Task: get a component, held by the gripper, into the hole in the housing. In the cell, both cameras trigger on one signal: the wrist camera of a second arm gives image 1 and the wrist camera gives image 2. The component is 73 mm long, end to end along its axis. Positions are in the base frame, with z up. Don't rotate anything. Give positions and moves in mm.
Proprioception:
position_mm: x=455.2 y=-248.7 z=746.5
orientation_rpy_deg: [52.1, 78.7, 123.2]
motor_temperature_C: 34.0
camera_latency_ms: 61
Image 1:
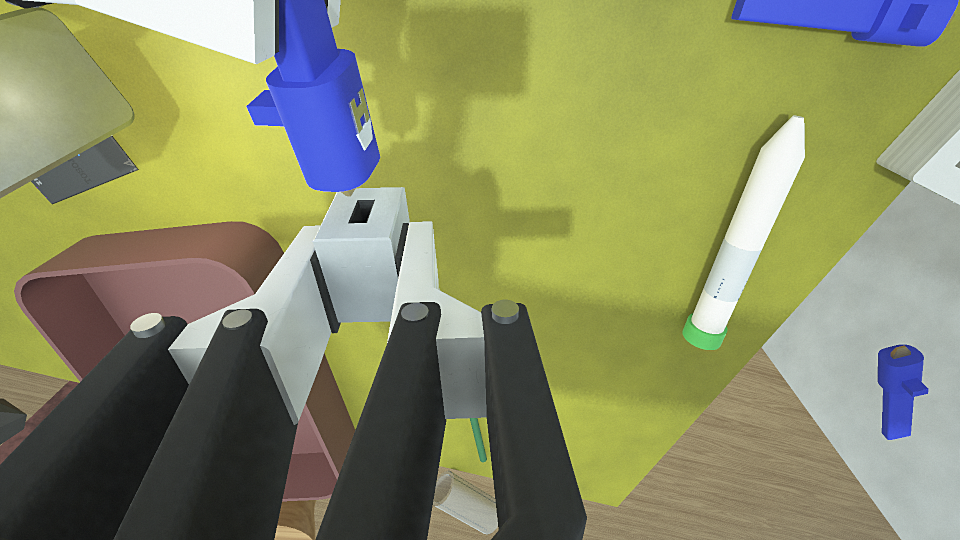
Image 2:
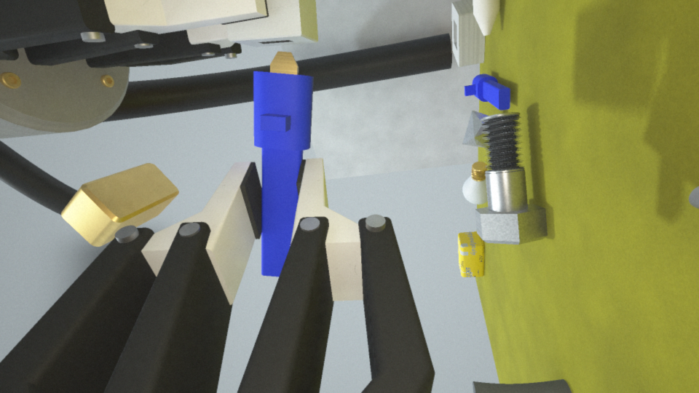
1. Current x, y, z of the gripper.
x=455.2 y=-248.7 z=746.5
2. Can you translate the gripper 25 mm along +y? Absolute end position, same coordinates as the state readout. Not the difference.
x=455.2 y=-223.7 z=746.5
